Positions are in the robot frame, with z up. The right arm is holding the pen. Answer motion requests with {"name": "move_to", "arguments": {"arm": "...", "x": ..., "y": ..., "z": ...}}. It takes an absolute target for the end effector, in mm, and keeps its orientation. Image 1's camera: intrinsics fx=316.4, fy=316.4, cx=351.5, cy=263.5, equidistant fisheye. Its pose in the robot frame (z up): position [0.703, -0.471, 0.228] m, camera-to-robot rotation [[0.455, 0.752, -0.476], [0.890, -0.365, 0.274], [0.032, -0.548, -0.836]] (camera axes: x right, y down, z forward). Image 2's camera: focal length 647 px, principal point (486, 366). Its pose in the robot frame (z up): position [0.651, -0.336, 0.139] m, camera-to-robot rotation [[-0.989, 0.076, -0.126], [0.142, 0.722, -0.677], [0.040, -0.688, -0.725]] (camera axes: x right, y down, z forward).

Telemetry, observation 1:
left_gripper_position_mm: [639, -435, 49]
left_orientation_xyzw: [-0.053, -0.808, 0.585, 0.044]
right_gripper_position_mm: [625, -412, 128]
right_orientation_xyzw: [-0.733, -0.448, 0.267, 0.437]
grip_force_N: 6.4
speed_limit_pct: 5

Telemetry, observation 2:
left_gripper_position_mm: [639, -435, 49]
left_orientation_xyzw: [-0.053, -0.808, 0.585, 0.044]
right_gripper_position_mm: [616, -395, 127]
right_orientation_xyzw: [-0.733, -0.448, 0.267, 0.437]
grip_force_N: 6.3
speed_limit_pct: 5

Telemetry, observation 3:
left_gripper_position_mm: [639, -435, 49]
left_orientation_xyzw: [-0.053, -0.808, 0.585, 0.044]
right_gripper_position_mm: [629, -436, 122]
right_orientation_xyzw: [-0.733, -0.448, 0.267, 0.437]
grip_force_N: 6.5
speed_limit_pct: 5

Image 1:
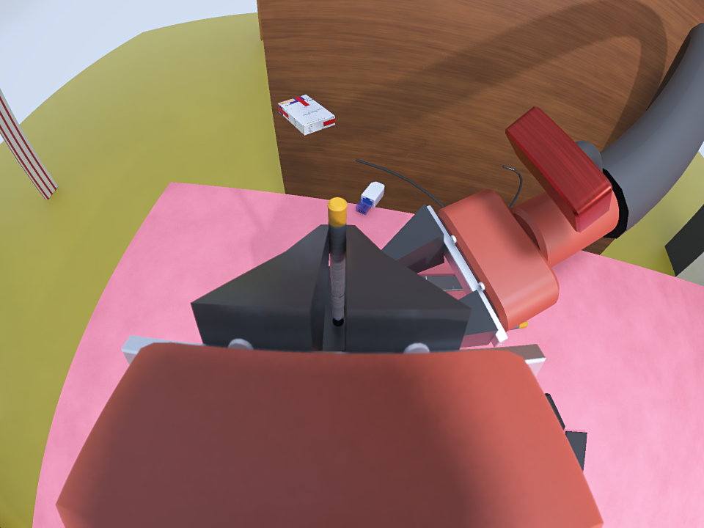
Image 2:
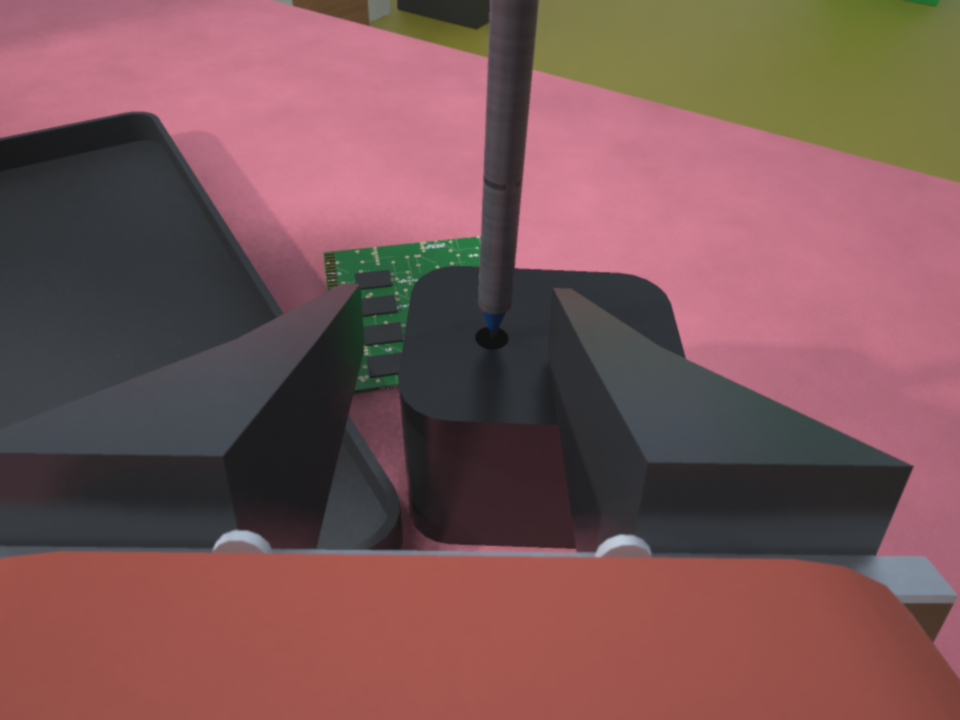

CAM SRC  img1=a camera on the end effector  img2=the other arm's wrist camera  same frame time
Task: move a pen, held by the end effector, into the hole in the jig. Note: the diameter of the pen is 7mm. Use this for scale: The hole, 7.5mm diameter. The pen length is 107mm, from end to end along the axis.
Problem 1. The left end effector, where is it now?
[639, -435, 49]

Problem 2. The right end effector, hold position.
{"name": "move_to", "arguments": {"arm": "right", "x": 629, "y": -436, "z": 122}}

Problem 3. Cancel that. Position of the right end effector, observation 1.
[625, -412, 128]

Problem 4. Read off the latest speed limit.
5%
